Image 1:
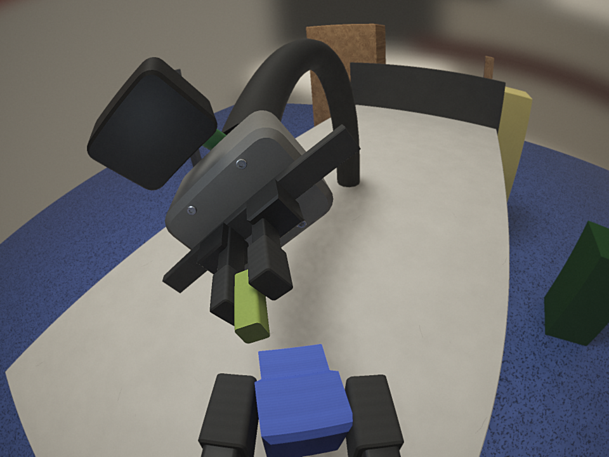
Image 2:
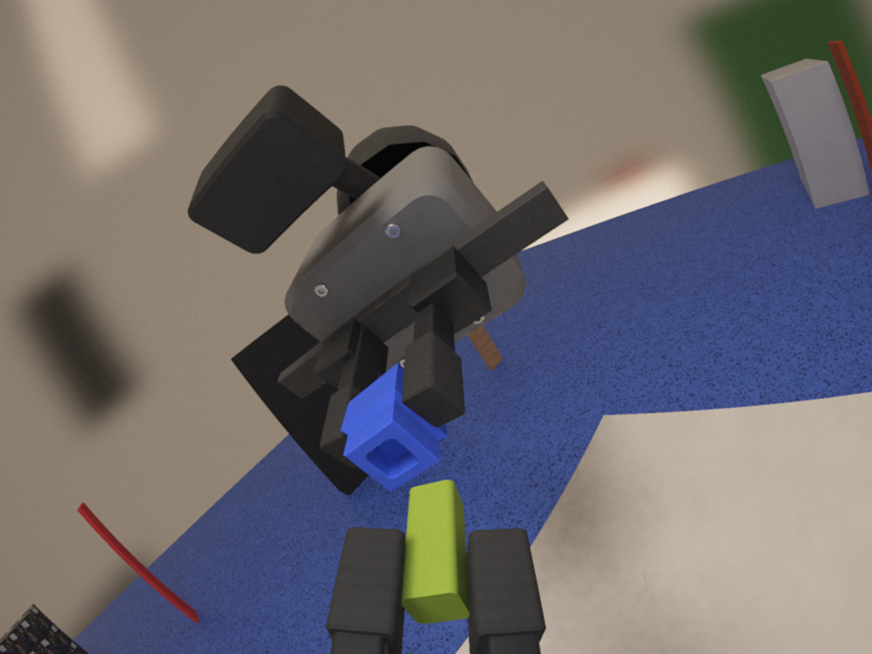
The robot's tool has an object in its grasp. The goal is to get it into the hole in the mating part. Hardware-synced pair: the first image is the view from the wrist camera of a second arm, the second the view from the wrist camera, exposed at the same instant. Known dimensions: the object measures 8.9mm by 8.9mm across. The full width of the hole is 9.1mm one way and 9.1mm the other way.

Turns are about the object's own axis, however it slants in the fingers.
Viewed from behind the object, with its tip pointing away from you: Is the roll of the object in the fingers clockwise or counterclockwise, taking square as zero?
Counterclockwise
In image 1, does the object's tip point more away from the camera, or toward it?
Toward
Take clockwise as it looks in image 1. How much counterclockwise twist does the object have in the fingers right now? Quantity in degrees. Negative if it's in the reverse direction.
-18.2
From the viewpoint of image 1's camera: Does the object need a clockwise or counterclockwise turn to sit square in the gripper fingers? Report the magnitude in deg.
Counterclockwise, 18.2°
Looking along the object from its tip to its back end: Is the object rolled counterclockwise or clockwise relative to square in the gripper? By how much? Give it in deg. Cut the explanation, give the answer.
Clockwise, 18.2°
